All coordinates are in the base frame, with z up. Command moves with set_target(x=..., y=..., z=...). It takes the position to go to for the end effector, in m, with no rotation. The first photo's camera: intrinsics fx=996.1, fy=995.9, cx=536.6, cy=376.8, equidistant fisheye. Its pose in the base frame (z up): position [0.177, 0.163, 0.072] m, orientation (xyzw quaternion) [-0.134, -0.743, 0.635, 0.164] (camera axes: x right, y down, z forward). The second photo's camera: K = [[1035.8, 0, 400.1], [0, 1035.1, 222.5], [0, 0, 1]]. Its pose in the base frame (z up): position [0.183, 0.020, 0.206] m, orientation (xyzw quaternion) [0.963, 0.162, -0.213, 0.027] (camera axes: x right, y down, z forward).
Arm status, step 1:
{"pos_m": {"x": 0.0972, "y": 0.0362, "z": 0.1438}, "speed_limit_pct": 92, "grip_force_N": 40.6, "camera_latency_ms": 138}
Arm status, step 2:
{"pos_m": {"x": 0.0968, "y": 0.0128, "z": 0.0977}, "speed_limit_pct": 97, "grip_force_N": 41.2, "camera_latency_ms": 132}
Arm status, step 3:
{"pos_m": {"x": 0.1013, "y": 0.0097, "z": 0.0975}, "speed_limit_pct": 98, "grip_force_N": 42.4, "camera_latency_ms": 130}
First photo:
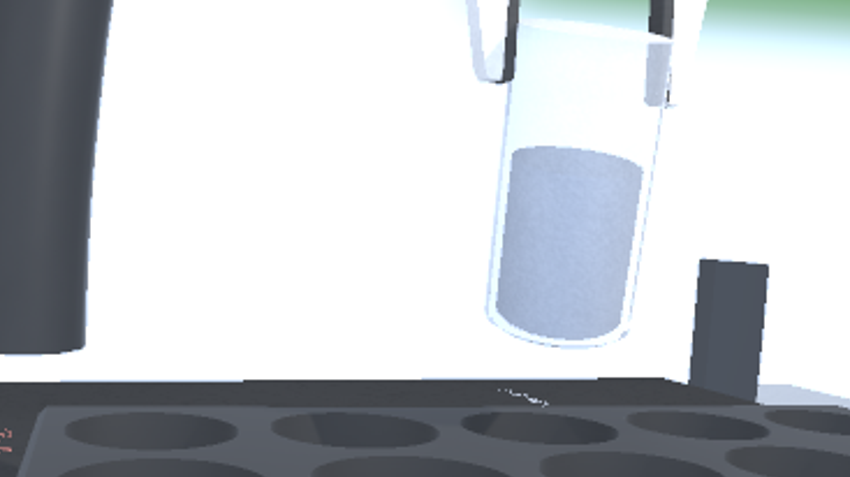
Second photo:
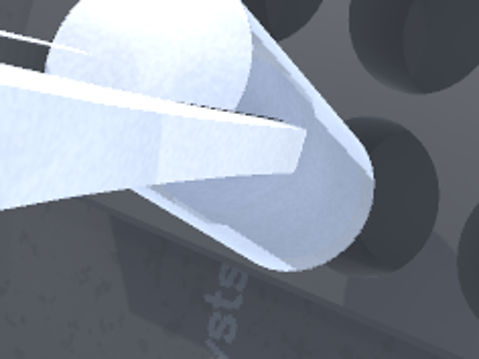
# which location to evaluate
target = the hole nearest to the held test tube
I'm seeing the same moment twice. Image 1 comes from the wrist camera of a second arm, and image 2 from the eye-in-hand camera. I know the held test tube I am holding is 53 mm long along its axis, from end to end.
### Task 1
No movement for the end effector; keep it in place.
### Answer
set_target(x=0.1013, y=0.0097, z=0.0975)
